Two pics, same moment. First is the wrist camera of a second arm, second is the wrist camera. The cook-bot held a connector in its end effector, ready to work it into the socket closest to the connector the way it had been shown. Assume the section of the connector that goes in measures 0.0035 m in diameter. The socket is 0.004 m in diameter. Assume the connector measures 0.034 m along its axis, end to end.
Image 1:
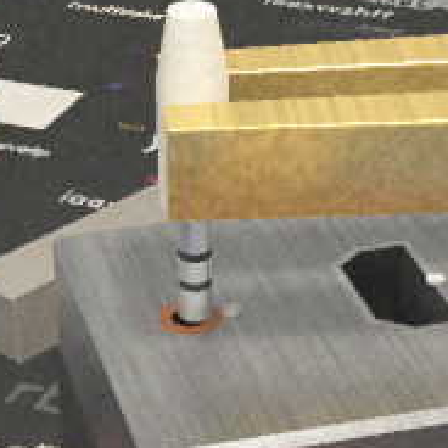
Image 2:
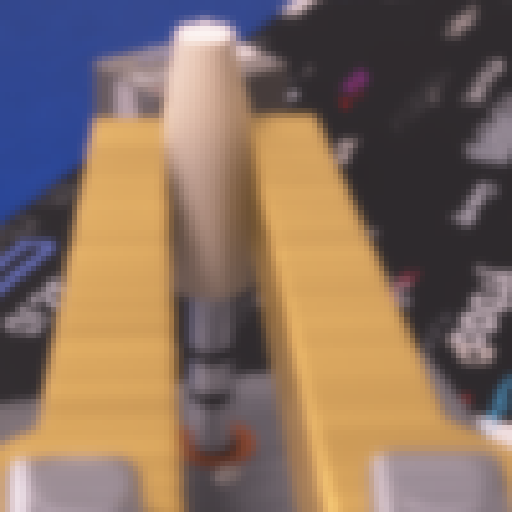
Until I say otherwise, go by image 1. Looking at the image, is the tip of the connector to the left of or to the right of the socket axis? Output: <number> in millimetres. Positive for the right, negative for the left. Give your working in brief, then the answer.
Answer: Bottom at (195, 317), socket at (189, 317)
Gap along the axis ≈ 0.1 mm
Pushed straight in, it lands at (195, 318)
Its miss has a component of 6.3 px to the right
Scale that way ≈ 9.29 px/mm
Offset = 6.3 / 9.29 = 0.7 mm
=> 0.7
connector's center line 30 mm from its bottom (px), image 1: (191, 53)
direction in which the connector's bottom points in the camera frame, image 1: [0.04, 0.82, 0.57]
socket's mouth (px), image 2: (215, 442)
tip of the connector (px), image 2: (212, 445)
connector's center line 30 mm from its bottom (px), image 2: (206, 86)
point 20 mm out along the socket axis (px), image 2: (211, 205)
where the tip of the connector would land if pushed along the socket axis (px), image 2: (212, 447)
